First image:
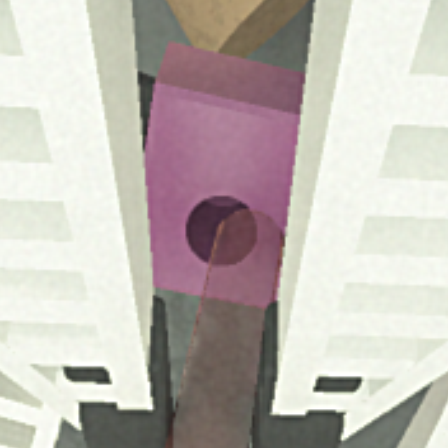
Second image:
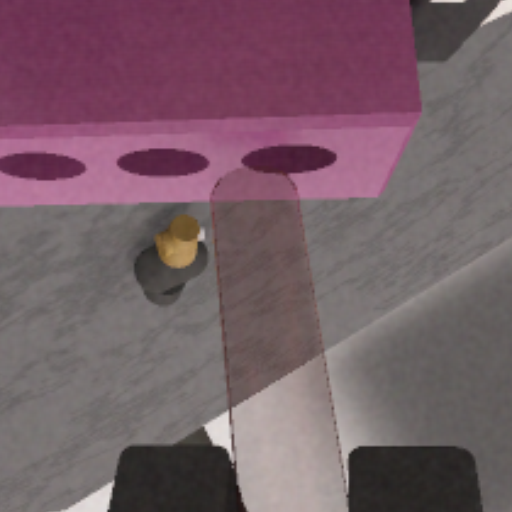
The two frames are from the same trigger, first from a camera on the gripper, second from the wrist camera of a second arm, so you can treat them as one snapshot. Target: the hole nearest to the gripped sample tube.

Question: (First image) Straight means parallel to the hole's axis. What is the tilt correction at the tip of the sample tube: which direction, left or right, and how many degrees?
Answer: Left, 8°
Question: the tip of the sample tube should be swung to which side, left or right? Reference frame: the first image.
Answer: left
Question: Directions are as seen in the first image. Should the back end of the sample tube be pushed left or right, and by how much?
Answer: Right, 8°
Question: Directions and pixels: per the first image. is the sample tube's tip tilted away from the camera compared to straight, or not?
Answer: no
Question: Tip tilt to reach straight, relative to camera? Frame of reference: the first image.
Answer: 18° away from the camera.
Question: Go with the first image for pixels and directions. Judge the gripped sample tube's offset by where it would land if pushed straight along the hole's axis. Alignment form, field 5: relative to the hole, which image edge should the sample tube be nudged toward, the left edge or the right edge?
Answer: Left edge
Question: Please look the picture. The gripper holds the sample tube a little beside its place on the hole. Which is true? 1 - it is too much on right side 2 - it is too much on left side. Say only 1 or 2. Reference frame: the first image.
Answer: 1
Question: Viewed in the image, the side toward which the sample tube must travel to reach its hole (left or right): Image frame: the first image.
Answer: Left
